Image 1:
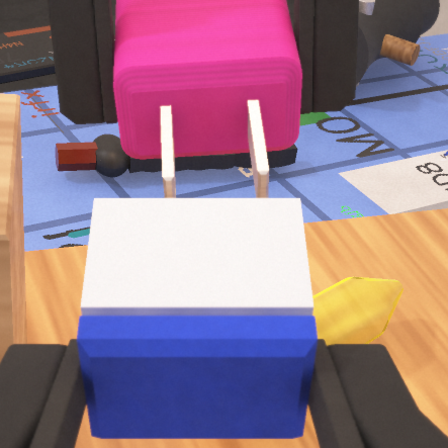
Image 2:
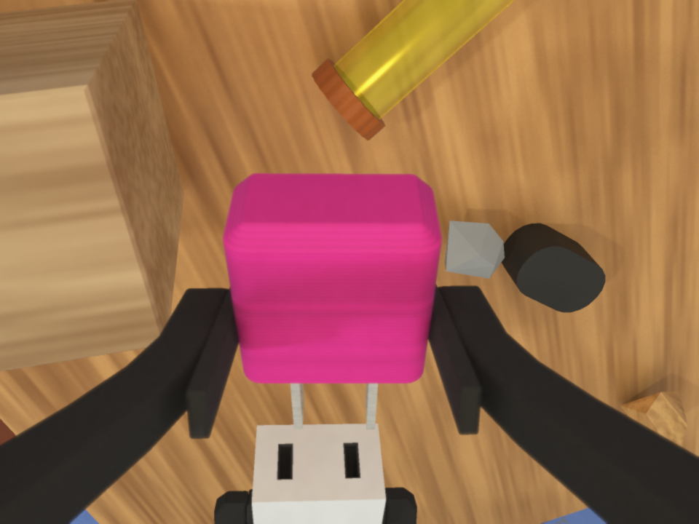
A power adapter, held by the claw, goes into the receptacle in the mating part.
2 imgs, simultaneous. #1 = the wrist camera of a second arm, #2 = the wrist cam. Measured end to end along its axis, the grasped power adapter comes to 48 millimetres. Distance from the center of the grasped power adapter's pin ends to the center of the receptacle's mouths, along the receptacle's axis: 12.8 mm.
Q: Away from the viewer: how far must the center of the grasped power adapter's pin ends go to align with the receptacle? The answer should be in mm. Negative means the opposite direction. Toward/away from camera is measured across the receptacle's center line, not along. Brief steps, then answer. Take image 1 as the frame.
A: Image 1: leading end at (216, 194), receptacle at (197, 250)
Image 2: leading end at (334, 415), receptacle at (318, 460)
Let g be the gap along the axis, d the offset away from image 1's camera, and s the offset to the right in image 1
s ≈ 2.6 mm
In image 1 it looks 7.6 mm out along the axis: 0.66 g - 0.75 d + 0.01 s = 7.6
In image 2 it looks 7.8 mm out along the axis: 0.53 g + 0.85 d + 0.03 s = 7.8
Solving: g = 12.8 mm, d = 1.1 mm
=> -1.1
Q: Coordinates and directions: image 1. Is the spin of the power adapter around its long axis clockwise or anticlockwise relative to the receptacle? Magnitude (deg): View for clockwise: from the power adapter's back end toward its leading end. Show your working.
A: Across its leading end, its midline runs from (164, 197) to (268, 190)
Matched to the receptacle, that would run from (164, 195) to (268, 192)
So it's rolled about 3° clockwise
=> Clockwise, 3 degrees
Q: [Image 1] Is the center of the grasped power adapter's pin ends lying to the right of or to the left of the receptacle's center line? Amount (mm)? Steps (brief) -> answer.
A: Leading end at (216, 194), receptacle at (197, 250)
Gap along the axis ≈ 12.8 mm
Pushed straight in, it lands at (218, 257)
Its miss has a component of 20.8 px to the right
Scale that way ≈ 7.97 px/mm
Offset = 20.8 / 7.97 = 2.6 mm
=> Right, 2.6 mm
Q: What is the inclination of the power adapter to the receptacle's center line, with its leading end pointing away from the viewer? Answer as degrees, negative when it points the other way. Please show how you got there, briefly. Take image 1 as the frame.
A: Leading end at (216, 194)
30 mm back along its center line: (205, 73)
If it were straight, that would be at (213, 76)
The difference has a component of 3.3 px toward the viewer
At about 5.75 px/mm, that's 3.3 / 5.75 = 0.6 mm
Its back end leans asin(0.6 / 30) = 1° that way, so its leading end points away from the viewer
=> 1
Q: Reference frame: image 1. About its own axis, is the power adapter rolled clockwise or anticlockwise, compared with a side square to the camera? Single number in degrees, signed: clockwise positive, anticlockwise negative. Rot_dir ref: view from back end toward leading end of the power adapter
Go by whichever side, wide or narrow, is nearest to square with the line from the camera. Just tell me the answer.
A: -2
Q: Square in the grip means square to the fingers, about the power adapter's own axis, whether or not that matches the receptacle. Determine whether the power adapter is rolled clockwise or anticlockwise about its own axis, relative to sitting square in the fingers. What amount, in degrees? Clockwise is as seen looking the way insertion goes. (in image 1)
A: Clockwise, 1 degree
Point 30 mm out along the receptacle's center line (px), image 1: (197, 115)
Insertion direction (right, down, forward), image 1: [0.00, 0.75, -0.66]
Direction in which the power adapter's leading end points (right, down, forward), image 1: [0.04, 0.76, -0.65]
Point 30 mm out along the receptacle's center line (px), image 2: (322, 356)
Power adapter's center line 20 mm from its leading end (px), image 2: (334, 341)
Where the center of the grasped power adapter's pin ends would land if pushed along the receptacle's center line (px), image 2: (332, 455)
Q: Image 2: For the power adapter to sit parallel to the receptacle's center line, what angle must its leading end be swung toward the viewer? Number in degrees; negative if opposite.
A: 1
